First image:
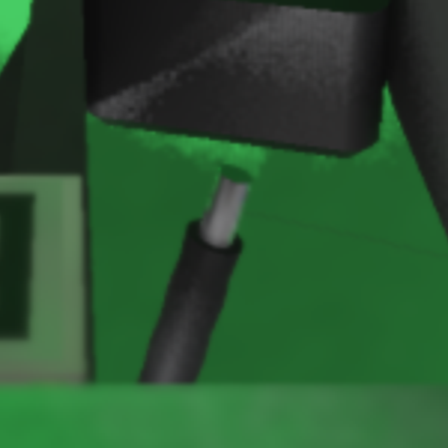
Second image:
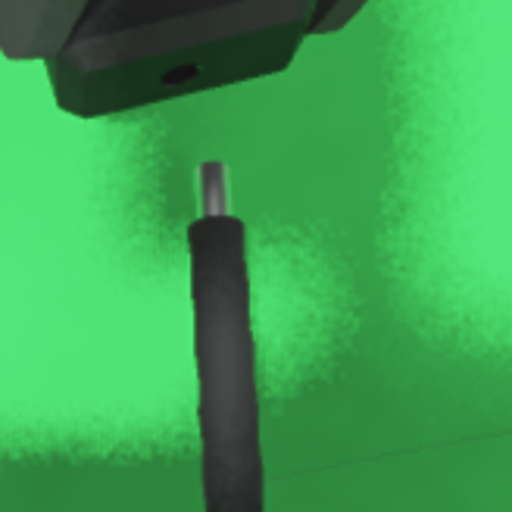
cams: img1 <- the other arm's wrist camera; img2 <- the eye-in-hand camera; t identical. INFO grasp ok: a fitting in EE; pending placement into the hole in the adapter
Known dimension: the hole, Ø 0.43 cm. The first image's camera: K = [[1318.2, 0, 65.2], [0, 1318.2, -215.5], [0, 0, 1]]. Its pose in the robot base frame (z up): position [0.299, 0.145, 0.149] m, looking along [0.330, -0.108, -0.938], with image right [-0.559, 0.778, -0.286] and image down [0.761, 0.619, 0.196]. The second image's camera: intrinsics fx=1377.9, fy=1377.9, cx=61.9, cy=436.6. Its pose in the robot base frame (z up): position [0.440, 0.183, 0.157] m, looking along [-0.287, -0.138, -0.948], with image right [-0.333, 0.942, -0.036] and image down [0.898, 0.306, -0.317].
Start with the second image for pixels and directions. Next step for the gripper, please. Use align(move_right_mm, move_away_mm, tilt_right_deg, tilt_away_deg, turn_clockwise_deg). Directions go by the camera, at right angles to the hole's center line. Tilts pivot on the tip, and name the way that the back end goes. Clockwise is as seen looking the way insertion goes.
align(-0.1, -3.8, 12, 12, 0)
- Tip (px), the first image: x=235, y=174
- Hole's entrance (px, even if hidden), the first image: x=223, y=107
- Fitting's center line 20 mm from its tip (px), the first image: x=181, y=337
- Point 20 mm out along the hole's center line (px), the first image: x=218, y=277
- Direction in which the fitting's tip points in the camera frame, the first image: [0.26, -0.94, -0.22]
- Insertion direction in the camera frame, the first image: [-0.01, -0.95, -0.30]
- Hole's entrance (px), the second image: x=180, y=75
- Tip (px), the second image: x=211, y=169
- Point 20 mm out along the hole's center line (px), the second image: x=234, y=244
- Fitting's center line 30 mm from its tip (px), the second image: x=229, y=425
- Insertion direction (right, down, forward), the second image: [-0.26, -0.94, 0.22]
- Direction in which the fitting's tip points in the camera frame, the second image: [-0.02, -0.93, 0.37]
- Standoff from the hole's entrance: 9.9 mm
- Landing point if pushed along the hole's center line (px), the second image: x=185, y=89
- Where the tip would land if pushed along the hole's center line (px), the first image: x=238, y=89
